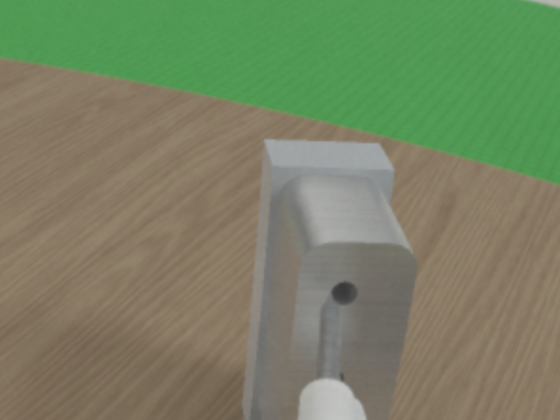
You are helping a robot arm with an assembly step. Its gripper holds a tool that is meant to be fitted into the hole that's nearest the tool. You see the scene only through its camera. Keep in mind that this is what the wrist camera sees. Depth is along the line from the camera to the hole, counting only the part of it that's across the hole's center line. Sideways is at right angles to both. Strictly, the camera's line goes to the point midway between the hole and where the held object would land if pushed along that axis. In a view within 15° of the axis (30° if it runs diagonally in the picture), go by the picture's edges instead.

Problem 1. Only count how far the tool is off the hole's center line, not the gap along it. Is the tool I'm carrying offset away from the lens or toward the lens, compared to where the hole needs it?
It's offset toward the lens.
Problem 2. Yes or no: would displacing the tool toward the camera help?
No
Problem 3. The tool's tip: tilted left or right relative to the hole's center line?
Right
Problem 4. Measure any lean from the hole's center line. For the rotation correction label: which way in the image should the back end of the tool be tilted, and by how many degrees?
Right, 10°
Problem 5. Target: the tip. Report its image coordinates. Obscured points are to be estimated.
[330, 295]
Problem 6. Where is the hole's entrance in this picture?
[344, 293]
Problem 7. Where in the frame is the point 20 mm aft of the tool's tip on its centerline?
[329, 351]
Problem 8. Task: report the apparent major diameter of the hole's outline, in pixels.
27
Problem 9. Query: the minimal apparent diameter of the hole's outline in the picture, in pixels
23
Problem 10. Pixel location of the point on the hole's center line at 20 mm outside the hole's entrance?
[363, 348]
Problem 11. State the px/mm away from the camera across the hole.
4.0
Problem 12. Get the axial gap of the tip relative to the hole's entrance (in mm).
1.7
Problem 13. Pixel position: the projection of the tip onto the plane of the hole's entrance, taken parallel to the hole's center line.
[329, 291]
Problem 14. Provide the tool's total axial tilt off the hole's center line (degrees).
11
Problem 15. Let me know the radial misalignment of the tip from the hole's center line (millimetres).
3.2
